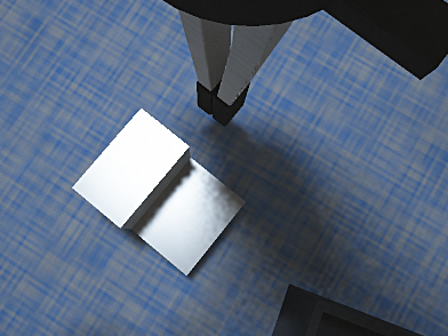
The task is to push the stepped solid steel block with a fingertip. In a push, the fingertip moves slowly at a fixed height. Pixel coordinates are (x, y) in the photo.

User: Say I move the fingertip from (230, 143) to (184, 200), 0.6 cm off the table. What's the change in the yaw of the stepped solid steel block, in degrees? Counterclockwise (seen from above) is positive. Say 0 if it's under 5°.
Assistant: -19
